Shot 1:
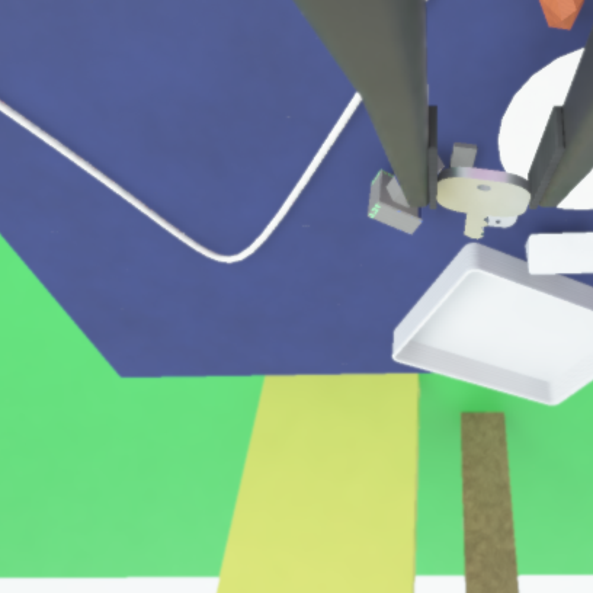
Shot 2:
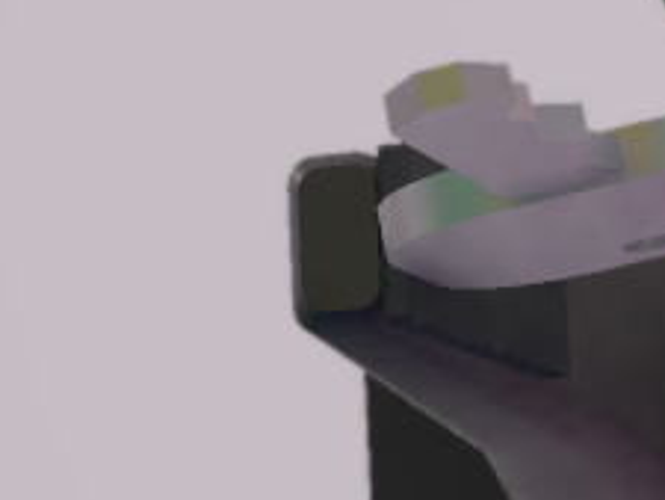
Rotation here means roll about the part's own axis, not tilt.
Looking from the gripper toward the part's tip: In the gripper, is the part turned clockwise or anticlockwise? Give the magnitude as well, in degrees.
8 deg clockwise
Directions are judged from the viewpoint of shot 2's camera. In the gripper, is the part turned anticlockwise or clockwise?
anticlockwise
